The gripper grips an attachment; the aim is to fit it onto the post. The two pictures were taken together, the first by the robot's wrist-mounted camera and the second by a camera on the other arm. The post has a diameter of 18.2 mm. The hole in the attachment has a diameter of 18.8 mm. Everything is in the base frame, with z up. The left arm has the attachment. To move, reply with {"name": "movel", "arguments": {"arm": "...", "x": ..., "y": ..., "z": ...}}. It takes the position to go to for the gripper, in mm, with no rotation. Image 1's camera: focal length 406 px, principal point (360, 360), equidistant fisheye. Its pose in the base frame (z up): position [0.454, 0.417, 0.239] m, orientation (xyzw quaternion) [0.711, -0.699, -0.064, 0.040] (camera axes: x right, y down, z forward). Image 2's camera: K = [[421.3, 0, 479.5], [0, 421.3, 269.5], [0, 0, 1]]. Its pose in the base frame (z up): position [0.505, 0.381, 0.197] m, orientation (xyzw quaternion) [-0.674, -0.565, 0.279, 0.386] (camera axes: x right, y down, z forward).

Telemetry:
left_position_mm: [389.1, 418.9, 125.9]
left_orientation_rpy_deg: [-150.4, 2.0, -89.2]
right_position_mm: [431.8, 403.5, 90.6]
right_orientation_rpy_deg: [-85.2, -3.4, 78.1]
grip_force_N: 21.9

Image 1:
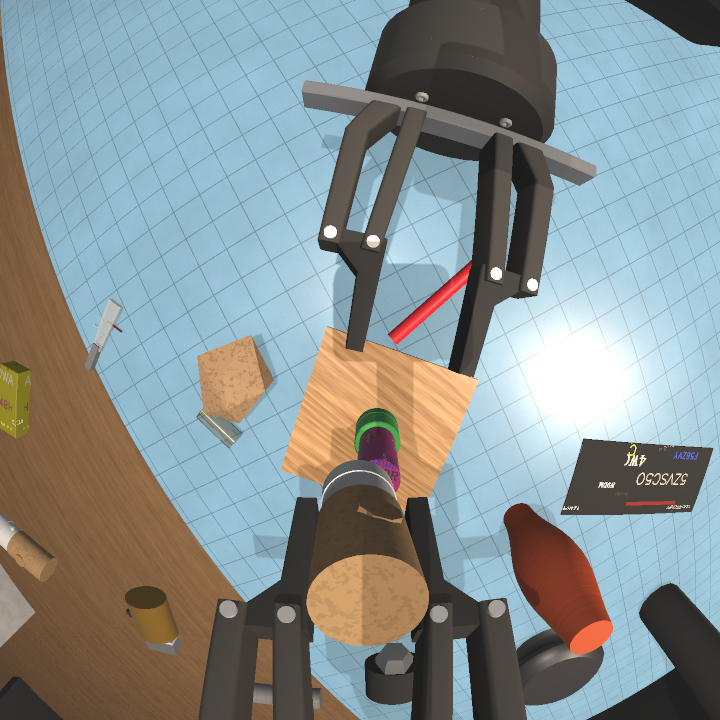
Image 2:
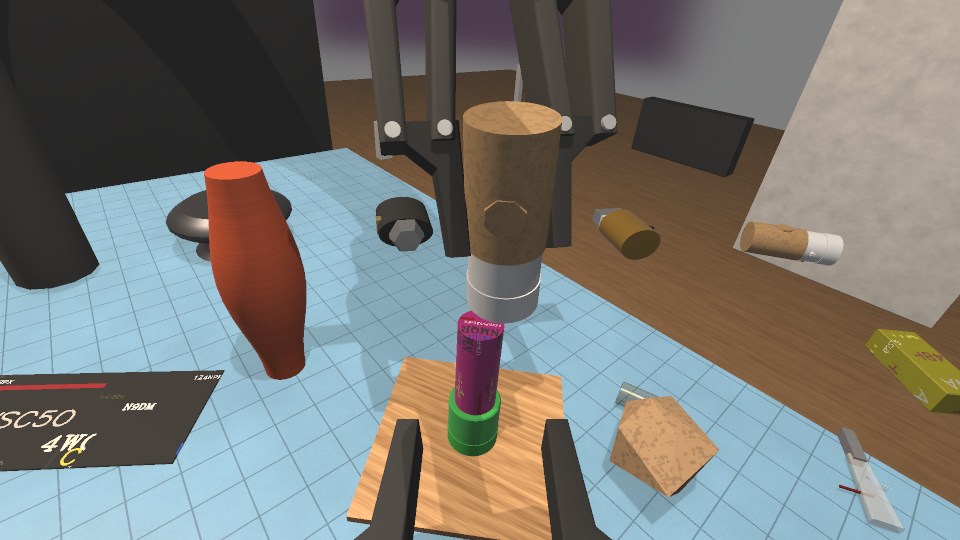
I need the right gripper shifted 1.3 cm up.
{"name": "movel", "arguments": {"arm": "right", "x": 431.8, "y": 403.5, "z": 103.6}}
